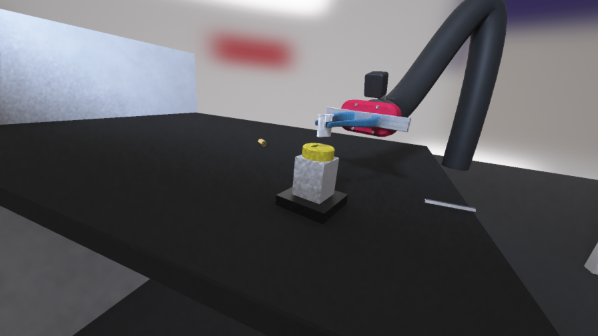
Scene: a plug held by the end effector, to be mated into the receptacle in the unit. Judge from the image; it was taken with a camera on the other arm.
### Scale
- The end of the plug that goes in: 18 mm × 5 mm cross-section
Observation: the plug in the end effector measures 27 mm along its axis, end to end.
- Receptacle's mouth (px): (316, 145)
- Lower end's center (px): (323, 136)
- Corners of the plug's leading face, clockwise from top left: (316, 136), (328, 135), (330, 136), (319, 137)
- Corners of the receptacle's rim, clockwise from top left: (310, 146), (317, 144), (321, 145), (314, 147)
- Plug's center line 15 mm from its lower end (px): (324, 124)
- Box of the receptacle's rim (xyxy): [310, 144, 321, 147]
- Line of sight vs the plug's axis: 81°
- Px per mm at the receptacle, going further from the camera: 0.2
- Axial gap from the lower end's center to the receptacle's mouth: 13 mm
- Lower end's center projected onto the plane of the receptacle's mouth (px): (322, 147)

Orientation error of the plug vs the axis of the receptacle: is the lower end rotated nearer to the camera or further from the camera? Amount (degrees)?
Nearer, 1°

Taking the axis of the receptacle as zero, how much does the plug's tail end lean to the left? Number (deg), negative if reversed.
2

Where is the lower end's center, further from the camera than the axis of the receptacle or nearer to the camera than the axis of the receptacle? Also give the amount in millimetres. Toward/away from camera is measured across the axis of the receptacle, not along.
Can't tell exactly from this view: somewhere between 19 mm nearer and 5 mm further. A closer look or another angle would help.

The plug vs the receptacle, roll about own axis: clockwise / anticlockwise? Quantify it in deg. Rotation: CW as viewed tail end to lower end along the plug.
Can't tell exactly from this view: probably between 29° clockwise and 3° anticlockwise. I'd look again from closer, or from another side.

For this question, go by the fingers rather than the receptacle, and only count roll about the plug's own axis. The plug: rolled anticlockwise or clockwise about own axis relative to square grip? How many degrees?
Hard to tell from this view: somewhere between 30° clockwise and 2° anticlockwise. A closer look or another angle would help.
